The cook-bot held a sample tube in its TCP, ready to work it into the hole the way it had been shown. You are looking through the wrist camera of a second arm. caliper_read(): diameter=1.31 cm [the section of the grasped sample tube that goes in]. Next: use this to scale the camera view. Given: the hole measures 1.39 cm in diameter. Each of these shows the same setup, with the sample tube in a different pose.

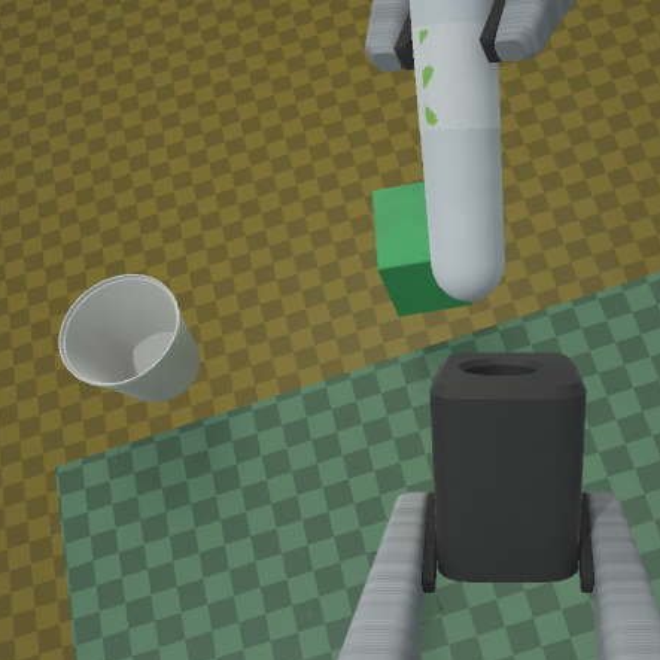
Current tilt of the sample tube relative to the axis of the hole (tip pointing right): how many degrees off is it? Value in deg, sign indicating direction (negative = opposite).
2
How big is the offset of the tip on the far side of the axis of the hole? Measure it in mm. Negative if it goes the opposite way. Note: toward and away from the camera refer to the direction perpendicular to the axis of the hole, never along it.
3.0
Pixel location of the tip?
[470, 300]
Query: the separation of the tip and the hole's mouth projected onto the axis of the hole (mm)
11.5

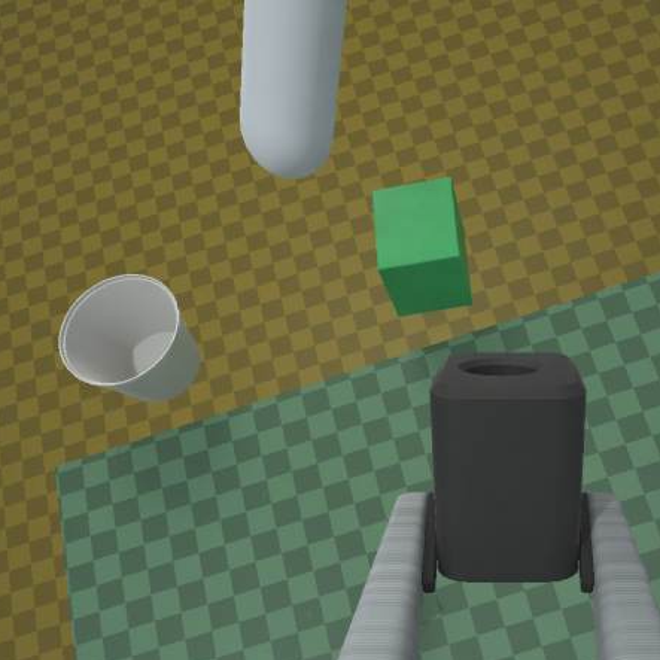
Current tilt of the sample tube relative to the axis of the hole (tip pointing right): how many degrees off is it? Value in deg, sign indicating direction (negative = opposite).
-13
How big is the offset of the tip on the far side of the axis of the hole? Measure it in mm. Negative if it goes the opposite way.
-6.2
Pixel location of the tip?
[283, 176]
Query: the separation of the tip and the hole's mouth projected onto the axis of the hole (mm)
31.0

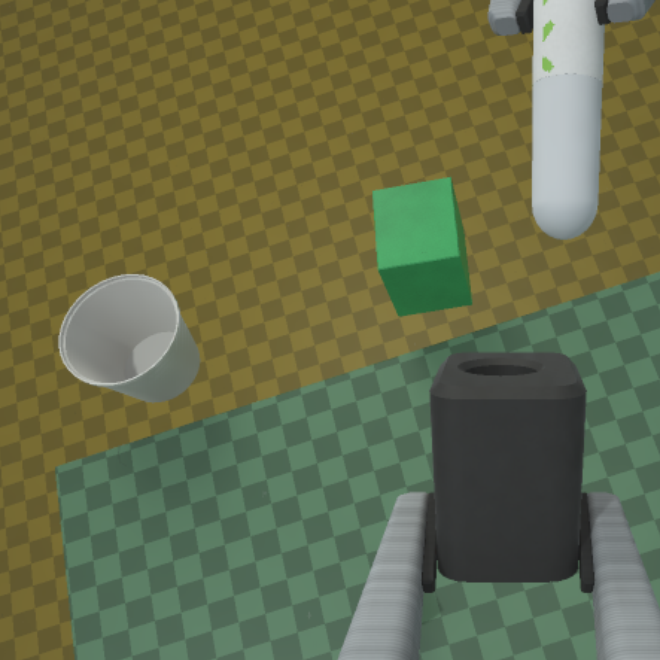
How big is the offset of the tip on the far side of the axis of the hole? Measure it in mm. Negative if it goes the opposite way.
21.9
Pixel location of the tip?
[564, 238]
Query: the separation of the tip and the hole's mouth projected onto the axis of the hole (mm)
21.1

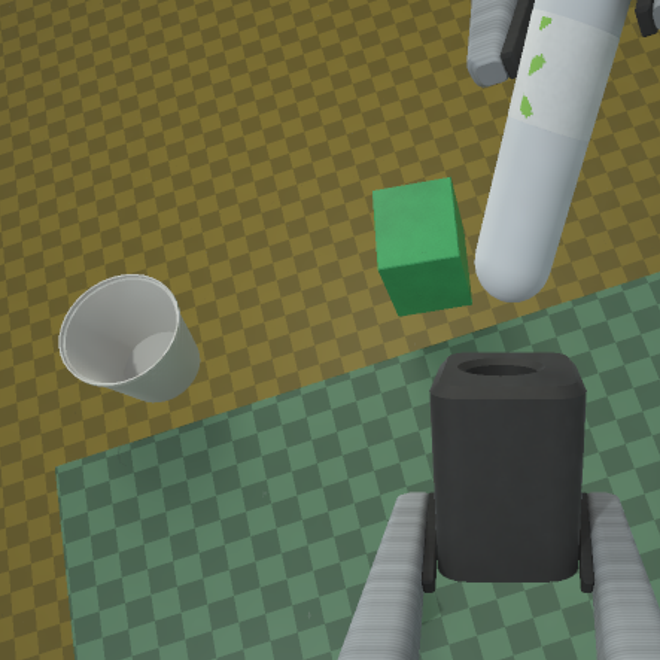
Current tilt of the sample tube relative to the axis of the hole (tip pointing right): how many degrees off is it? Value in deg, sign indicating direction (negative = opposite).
-15
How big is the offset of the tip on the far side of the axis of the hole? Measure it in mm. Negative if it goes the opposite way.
-2.5
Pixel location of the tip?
[503, 299]
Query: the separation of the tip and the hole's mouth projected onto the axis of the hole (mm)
12.2

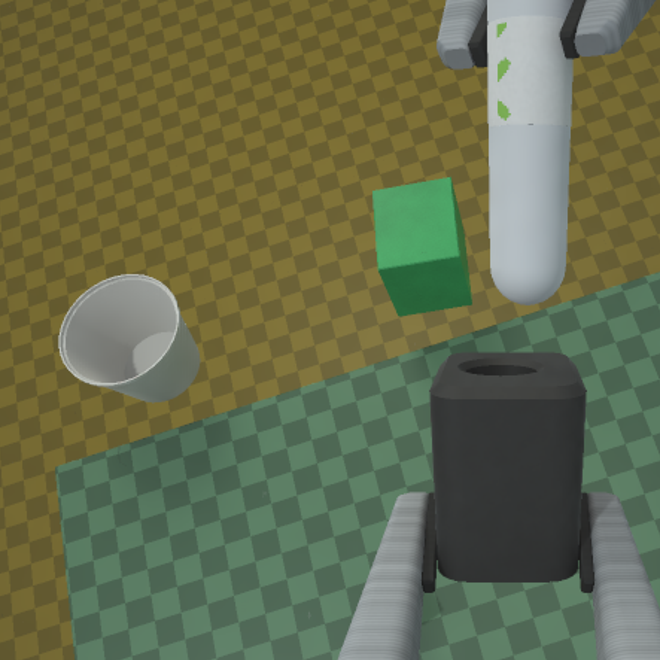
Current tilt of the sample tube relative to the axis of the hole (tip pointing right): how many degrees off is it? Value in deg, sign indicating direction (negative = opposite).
0
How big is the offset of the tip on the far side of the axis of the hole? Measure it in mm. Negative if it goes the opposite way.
-2.0
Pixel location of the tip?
[527, 304]
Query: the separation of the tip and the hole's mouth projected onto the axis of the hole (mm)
11.3
